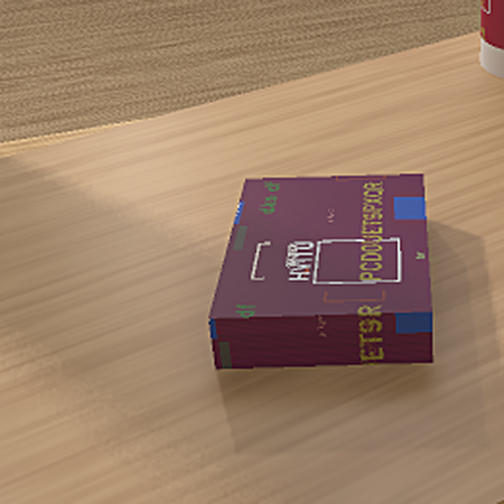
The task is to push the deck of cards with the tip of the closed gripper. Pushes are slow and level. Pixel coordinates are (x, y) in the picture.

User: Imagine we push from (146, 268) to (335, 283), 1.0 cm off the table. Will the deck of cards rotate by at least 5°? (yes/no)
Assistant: yes
